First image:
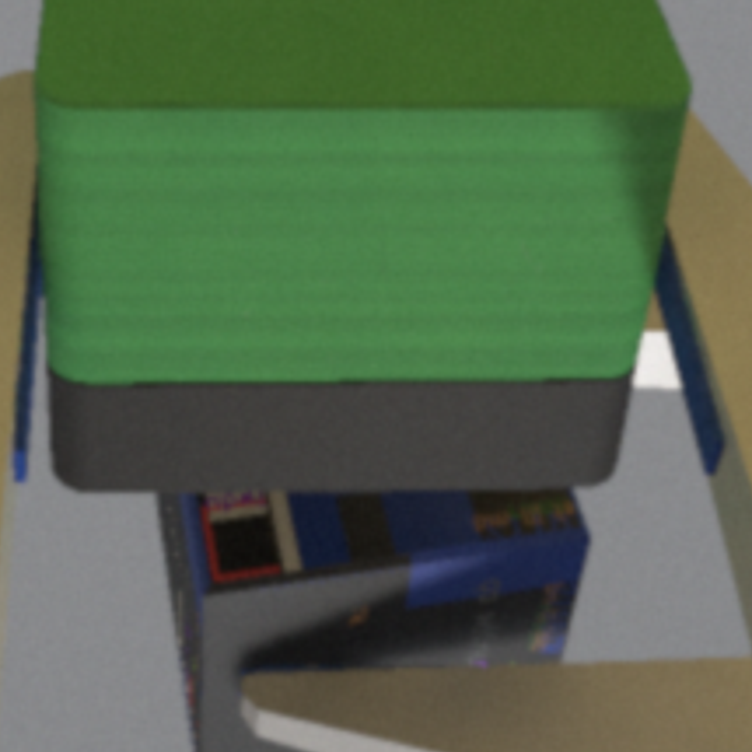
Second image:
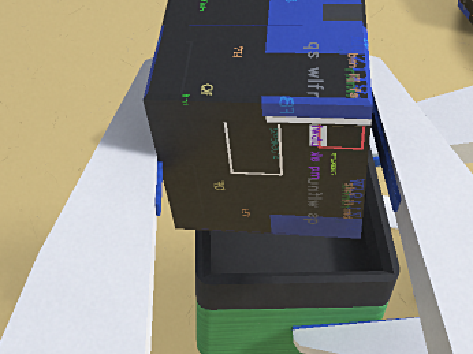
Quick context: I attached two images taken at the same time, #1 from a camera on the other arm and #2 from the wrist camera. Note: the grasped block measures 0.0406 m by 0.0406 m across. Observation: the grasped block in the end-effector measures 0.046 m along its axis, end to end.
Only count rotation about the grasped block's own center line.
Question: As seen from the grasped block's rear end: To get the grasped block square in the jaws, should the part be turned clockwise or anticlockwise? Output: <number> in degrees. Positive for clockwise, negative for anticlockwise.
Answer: -8
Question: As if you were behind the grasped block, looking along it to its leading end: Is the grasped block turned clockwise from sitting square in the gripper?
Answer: yes
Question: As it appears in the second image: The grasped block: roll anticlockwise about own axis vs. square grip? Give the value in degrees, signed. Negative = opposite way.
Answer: -8
